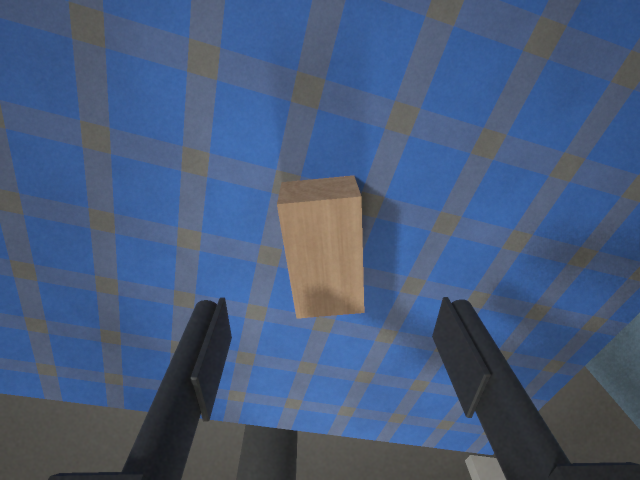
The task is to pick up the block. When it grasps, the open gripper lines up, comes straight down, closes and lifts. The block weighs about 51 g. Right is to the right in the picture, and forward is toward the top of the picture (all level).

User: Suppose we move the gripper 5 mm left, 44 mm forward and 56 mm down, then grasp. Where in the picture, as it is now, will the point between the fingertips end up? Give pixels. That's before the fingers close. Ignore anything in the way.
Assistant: [317, 169]

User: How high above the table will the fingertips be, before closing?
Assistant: 15 mm

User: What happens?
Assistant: It slips out as the fingers close.

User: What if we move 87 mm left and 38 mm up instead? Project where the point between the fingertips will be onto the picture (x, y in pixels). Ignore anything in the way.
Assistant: [53, 414]

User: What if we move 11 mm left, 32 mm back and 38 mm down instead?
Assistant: [308, 312]

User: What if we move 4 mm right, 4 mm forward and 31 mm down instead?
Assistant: [338, 266]

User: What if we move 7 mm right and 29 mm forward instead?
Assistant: [355, 258]

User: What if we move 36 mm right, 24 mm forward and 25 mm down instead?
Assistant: [412, 234]

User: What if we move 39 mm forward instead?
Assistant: [336, 233]

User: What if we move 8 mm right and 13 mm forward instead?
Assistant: [354, 292]

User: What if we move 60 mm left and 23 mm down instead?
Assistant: [202, 284]
